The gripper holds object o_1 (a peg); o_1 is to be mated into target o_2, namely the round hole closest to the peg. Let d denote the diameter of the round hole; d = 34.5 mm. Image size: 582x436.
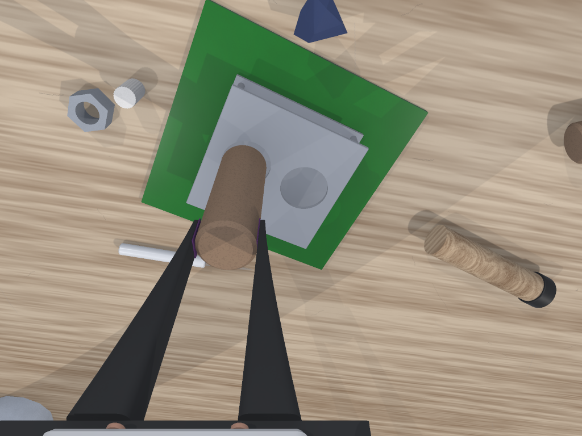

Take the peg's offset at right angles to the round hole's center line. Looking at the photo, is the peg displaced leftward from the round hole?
Yes
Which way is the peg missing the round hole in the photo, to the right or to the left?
It's missing it to the left.
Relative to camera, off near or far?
Near
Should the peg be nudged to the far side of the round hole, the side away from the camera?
Yes
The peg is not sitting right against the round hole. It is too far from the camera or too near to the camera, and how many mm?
Too near to the camera, by 5 mm.
